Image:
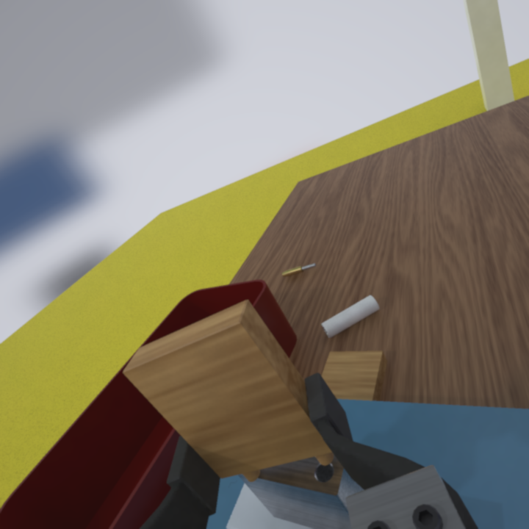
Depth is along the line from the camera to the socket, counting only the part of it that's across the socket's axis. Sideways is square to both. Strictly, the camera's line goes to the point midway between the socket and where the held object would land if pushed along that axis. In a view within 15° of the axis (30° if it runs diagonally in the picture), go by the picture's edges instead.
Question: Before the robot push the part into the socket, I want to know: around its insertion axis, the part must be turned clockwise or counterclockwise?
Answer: Clockwise

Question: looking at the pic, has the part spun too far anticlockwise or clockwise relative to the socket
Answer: anticlockwise

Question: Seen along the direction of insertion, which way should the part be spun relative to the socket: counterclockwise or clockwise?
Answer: It should be spun clockwise.

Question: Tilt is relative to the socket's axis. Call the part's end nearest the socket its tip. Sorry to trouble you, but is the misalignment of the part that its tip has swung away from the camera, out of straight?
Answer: No

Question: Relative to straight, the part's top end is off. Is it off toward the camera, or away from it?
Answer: away

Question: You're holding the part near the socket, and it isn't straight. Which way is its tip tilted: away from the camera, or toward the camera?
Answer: toward

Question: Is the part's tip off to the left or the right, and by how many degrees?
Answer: The right, 2°

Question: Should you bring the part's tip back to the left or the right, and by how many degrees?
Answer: The left, 2°

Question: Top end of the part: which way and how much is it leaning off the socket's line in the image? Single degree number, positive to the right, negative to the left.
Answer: -2°

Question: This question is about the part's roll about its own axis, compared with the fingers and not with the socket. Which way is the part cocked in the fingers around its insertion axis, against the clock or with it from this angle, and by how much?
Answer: With the clock, 9°

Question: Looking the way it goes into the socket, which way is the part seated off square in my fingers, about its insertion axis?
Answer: Clockwise

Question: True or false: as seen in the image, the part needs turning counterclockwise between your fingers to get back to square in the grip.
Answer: True

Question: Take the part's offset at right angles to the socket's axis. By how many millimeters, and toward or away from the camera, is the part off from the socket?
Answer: 3 mm toward the camera.

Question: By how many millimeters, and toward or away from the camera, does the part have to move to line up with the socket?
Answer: 3 mm away from the camera.
